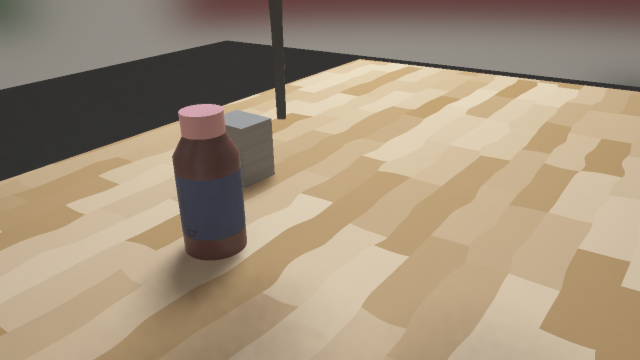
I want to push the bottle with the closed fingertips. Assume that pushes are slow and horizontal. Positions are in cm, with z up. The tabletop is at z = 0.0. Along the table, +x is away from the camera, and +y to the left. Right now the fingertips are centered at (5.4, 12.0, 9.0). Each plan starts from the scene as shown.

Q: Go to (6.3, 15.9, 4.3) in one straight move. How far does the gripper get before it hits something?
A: About 4.3 cm

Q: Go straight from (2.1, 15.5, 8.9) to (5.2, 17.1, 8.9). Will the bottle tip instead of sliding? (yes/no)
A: yes

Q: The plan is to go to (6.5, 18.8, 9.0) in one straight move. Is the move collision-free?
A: No

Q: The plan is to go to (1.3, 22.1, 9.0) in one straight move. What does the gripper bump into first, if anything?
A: The bottle
